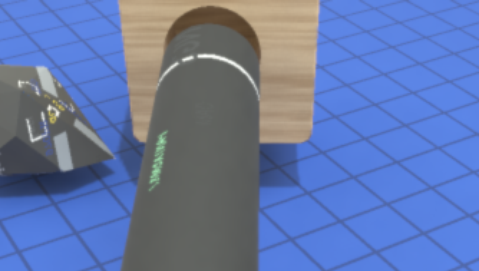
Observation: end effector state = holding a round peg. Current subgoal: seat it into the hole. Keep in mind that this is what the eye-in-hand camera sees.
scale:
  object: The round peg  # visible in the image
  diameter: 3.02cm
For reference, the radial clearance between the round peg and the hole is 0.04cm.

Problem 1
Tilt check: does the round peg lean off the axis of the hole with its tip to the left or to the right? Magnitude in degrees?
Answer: 1° right
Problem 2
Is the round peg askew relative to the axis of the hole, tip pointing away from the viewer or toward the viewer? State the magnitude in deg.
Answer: 0°
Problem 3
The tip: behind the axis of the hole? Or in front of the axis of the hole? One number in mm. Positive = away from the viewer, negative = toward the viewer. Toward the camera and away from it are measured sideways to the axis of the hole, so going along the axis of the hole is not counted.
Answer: 0
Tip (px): (210, 72)
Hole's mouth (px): (212, 54)
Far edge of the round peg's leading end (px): (207, 117)
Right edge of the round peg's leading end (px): (259, 77)
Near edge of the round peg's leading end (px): (214, 24)
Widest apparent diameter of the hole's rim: 98 px
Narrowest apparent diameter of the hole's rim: 93 px
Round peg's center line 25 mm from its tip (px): (206, 112)
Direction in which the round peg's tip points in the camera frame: [0.01, -0.69, 0.72]
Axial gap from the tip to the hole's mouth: 13 mm
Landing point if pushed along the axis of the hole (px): (212, 54)
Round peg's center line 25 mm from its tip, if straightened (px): (207, 112)
